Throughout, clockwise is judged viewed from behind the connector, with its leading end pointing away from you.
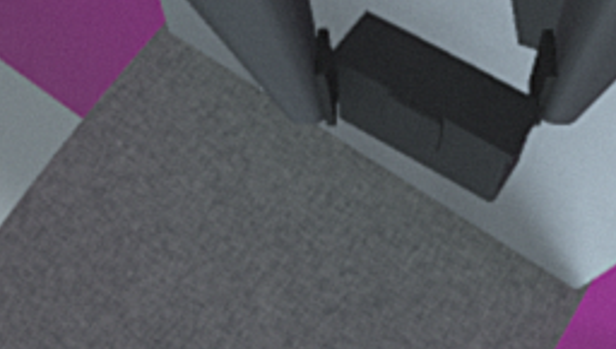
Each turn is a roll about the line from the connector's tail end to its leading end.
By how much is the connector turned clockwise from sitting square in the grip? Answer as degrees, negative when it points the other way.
31
